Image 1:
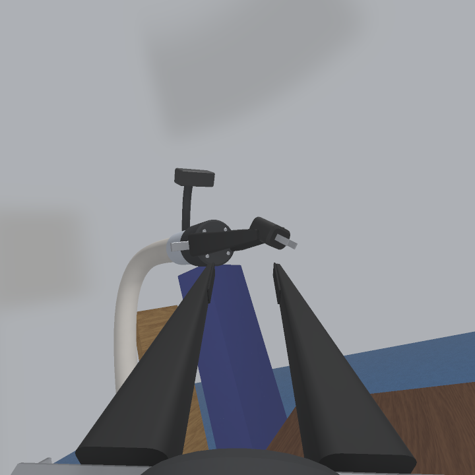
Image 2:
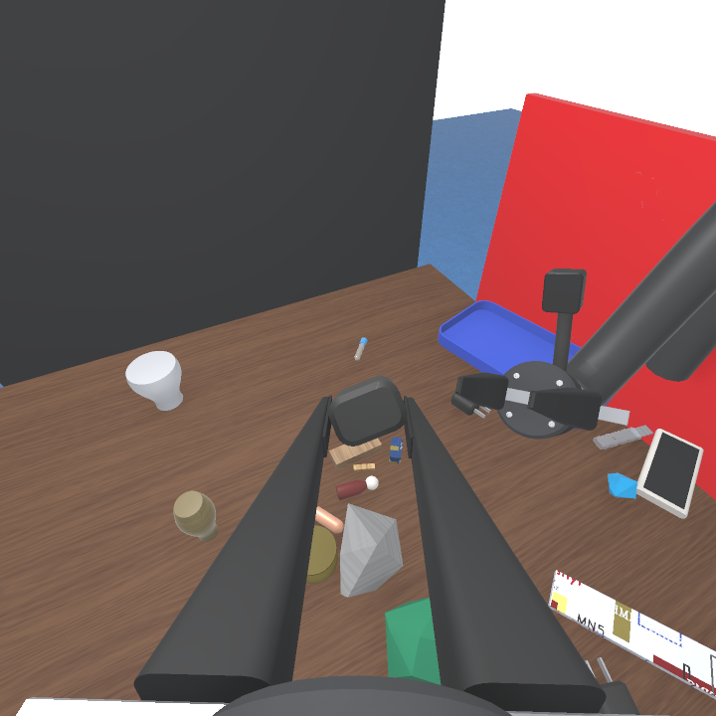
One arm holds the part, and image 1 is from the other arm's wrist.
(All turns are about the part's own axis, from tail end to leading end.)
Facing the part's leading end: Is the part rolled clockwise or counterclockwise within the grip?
Clockwise
